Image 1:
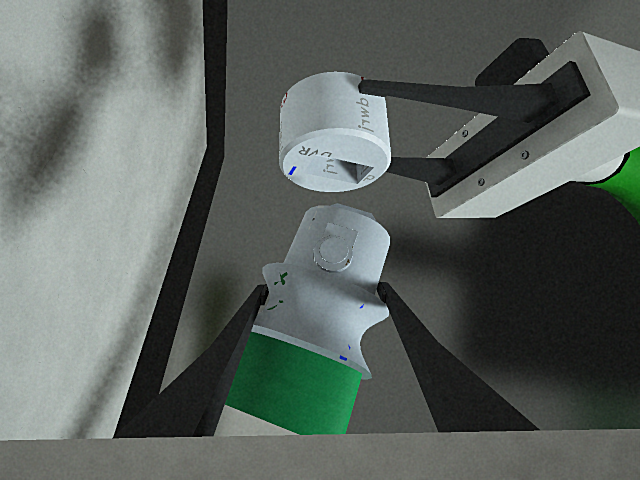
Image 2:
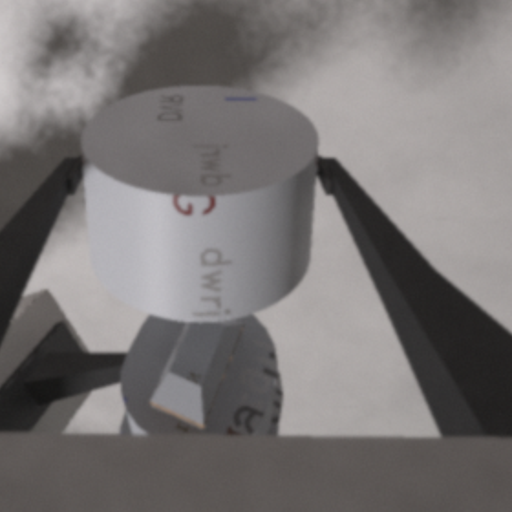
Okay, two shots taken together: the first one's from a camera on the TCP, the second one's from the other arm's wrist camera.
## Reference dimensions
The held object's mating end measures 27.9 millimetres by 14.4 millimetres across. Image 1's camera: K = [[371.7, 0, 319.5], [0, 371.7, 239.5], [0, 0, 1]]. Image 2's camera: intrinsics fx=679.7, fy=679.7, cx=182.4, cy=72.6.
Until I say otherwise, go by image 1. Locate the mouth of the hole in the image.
(338, 170)

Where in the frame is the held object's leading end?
(353, 213)

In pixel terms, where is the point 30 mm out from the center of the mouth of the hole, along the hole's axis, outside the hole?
(340, 225)

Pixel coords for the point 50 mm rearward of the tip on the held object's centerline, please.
(318, 309)

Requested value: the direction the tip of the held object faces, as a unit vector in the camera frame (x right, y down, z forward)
[0.33, -0.83, 0.45]

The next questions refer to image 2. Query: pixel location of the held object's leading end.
(197, 348)

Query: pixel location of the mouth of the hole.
(207, 256)

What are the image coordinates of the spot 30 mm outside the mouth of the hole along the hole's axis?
(207, 350)

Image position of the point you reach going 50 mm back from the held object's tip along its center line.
(203, 420)

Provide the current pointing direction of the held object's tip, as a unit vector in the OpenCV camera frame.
[-0.05, -0.72, -0.69]

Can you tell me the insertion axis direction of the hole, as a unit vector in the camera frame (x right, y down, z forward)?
[-0.01, -0.93, -0.38]

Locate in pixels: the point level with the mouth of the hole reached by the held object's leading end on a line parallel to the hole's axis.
(197, 271)

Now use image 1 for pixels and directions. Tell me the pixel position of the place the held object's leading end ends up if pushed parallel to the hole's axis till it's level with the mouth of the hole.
(351, 169)

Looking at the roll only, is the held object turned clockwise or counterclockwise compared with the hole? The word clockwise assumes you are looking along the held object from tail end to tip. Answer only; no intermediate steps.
Counterclockwise

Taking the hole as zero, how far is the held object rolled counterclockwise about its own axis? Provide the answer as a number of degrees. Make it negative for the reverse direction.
24

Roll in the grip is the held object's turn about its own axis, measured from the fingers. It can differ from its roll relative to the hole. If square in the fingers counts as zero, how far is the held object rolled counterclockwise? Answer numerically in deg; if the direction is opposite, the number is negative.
-1

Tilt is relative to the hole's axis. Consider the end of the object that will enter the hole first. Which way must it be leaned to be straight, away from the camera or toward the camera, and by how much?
Toward the camera, 9°

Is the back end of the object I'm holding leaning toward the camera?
Yes.

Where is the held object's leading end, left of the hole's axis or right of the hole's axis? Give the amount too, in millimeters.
Right, 6.3 mm

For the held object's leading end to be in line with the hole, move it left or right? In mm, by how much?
Left, 6.3 mm

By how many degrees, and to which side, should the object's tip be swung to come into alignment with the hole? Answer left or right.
20 degrees, left

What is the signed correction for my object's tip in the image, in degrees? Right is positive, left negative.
-20°

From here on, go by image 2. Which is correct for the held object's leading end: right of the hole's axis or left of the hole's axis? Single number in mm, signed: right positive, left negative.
-2.5

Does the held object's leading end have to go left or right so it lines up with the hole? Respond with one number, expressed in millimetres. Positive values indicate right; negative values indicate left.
2.5

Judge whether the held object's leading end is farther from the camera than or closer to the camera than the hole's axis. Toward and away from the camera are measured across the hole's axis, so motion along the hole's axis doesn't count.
Closer

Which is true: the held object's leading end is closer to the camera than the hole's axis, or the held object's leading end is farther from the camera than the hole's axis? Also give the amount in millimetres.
Closer, 5.8 mm

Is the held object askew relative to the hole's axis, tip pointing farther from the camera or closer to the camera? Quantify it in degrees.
Closer, 22°

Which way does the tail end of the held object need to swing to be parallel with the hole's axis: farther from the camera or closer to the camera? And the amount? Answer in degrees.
Closer, 22°
